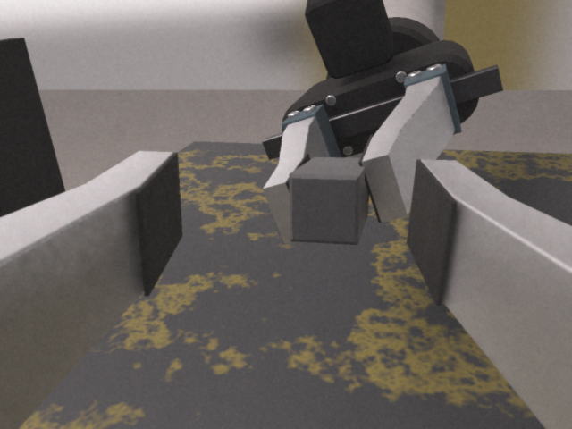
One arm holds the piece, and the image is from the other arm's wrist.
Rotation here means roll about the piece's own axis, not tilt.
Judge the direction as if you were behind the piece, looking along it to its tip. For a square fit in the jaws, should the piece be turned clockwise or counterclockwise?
Clockwise
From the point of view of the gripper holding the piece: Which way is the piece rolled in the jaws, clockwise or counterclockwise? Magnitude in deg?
Counterclockwise, 17.1°
